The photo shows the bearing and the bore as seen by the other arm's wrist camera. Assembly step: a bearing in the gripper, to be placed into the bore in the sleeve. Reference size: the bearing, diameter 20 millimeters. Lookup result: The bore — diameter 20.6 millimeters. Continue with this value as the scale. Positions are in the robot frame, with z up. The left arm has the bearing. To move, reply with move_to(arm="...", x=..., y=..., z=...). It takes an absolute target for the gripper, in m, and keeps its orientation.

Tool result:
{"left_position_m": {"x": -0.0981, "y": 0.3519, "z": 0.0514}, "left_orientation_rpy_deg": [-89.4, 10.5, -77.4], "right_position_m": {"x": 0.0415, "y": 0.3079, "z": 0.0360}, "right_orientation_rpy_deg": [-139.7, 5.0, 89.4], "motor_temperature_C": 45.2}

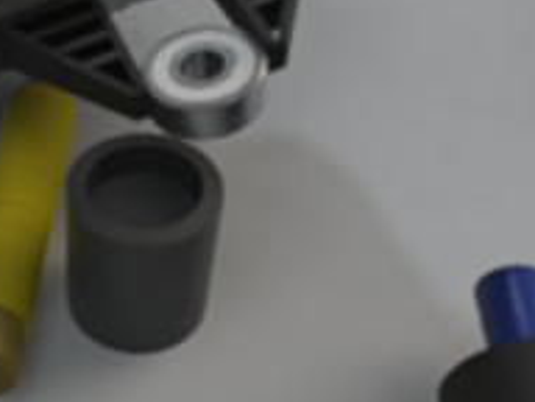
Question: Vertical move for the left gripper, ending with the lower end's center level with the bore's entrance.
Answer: move_to(arm="left", x=-0.0981, y=0.3519, z=0.0384)
